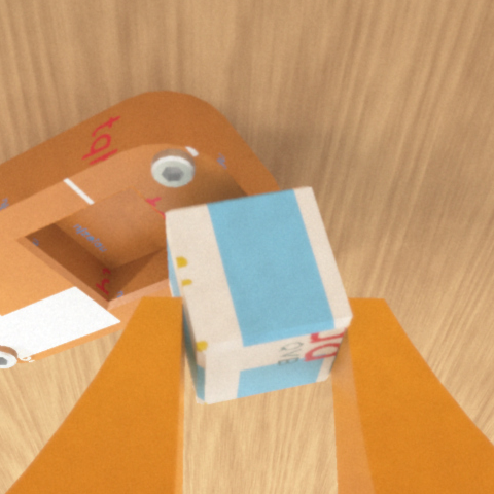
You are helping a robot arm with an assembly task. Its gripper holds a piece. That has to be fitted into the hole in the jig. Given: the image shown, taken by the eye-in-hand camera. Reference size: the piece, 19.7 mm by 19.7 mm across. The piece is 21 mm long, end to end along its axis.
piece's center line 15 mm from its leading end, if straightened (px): (235, 321)
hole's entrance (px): (118, 254)
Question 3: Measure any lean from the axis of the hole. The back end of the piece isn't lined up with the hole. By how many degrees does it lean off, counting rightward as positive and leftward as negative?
+13.4°
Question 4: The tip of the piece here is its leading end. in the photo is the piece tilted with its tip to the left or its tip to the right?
left
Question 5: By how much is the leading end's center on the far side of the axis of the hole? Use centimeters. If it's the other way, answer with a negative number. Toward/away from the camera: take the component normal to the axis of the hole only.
-1.22
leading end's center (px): (234, 234)
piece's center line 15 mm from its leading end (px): (259, 327)
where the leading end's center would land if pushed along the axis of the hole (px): (233, 207)
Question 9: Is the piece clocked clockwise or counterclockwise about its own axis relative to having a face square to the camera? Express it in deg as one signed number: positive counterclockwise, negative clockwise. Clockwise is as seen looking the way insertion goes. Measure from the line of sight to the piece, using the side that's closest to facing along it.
-10.5
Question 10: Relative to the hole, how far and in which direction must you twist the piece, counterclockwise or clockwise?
Twist it 32.7° counterclockwise.
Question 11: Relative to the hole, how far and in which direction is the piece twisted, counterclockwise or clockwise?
It's twisted 32.7° clockwise.
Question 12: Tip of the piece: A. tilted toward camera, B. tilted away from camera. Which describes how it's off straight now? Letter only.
A
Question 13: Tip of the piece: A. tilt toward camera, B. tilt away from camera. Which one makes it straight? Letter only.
B
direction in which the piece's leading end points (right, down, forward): [-0.23, -0.90, 0.37]
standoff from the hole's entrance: 0.50 cm
